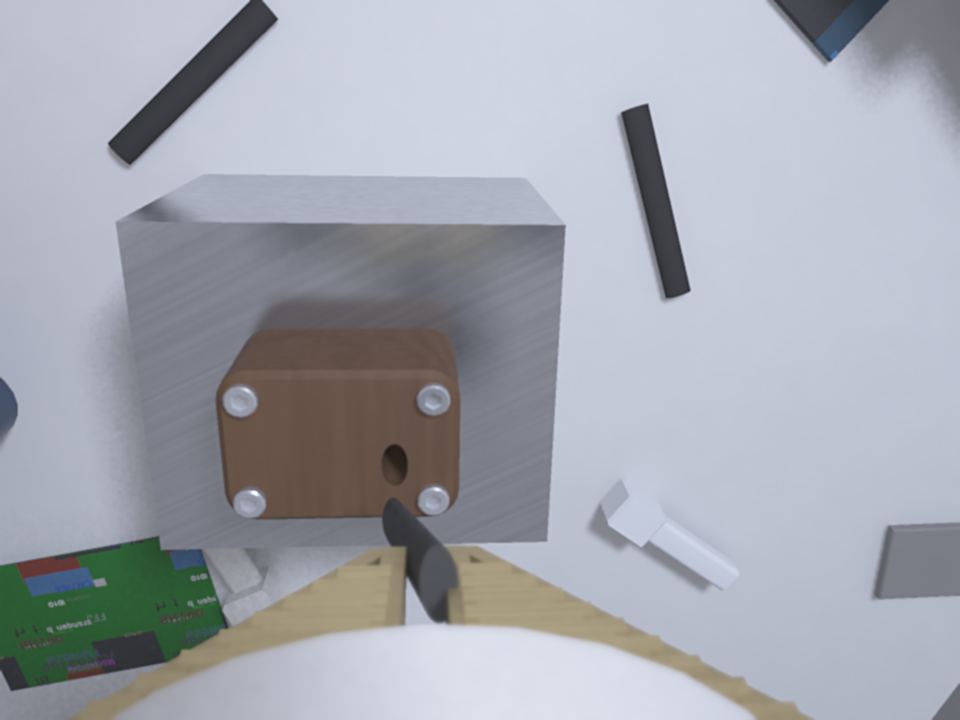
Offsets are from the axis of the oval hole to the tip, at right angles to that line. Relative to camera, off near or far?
Far
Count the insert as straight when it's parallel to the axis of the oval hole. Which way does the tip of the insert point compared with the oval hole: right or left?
Left
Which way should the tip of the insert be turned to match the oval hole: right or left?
Right
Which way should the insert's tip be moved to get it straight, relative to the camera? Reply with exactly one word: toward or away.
toward
